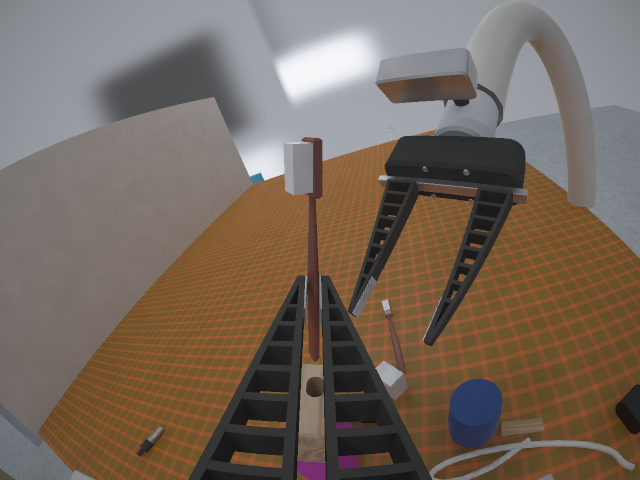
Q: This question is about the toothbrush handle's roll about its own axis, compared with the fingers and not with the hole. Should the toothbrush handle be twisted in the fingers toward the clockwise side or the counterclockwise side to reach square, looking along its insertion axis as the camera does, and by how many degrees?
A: the clockwise side, 29.5 degrees

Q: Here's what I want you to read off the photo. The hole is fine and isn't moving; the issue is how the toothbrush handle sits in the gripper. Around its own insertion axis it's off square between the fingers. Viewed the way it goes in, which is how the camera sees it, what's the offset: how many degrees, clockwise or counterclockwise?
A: 29.5 degrees counterclockwise

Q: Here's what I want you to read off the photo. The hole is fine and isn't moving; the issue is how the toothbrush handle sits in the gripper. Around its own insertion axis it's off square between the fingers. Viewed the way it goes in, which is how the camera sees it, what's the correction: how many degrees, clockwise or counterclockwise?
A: 29.5 degrees clockwise

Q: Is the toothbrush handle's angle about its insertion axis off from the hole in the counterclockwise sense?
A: Yes.

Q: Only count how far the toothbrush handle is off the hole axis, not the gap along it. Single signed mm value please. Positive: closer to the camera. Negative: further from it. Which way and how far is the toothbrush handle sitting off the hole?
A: -4.2

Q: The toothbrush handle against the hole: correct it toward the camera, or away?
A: toward the camera

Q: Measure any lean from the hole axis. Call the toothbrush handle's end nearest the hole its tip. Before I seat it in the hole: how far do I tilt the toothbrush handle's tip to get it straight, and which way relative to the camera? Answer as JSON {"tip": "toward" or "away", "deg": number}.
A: {"tip": "away", "deg": 4.8}
